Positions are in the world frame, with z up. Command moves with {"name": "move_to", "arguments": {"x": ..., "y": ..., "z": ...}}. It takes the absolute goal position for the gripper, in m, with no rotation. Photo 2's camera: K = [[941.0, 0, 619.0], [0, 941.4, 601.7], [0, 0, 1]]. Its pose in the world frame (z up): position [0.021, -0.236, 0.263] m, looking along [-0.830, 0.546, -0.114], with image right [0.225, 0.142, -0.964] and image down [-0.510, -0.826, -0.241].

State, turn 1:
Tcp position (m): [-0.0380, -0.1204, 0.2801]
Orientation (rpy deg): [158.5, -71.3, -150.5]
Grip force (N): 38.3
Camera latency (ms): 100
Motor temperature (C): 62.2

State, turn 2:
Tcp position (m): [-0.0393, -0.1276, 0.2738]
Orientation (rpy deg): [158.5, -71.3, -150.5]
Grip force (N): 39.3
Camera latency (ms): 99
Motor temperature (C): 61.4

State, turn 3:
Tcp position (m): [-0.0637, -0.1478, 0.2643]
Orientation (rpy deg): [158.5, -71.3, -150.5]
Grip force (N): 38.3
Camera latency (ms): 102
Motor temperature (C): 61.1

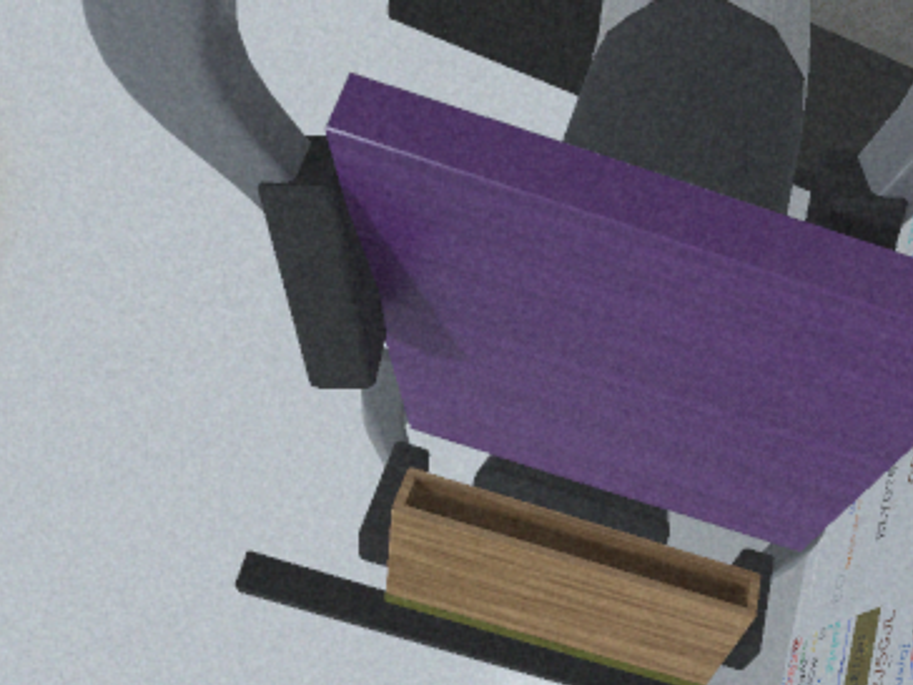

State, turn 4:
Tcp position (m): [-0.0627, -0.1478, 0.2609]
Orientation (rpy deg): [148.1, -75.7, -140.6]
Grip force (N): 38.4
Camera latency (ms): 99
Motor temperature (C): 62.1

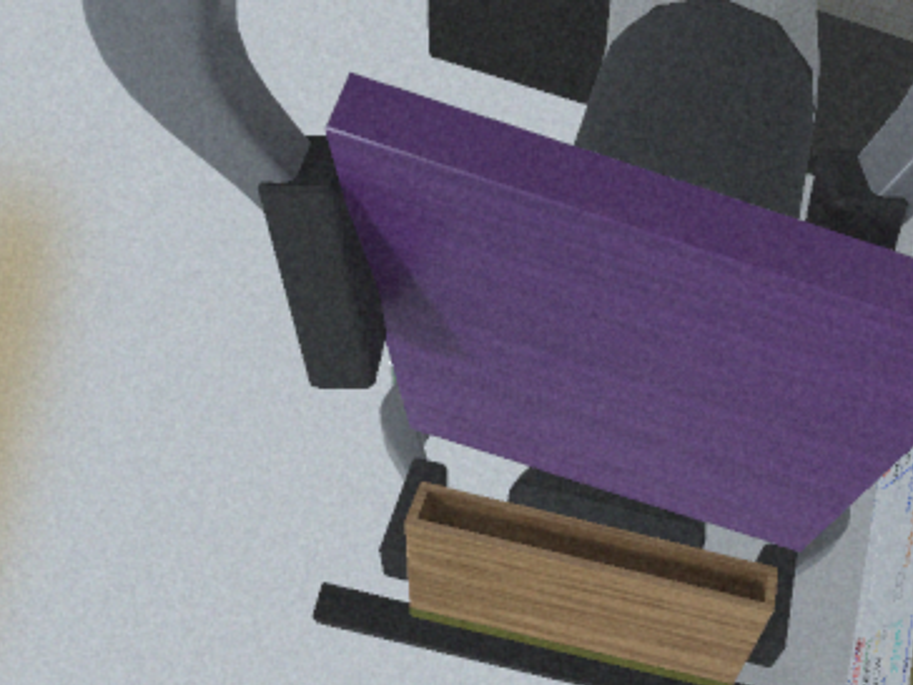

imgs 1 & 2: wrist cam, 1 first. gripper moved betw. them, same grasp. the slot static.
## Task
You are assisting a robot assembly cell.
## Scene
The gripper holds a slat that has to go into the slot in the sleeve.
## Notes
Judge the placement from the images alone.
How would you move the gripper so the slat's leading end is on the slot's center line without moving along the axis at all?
{"name": "move_to", "arguments": {"x": -0.0628, "y": -0.1434, "z": 0.2609}}
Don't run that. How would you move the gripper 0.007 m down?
{"name": "move_to", "arguments": {"x": -0.0627, "y": -0.1478, "z": 0.2539}}
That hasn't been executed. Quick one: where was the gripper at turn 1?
[-0.0380, -0.1204, 0.2801]
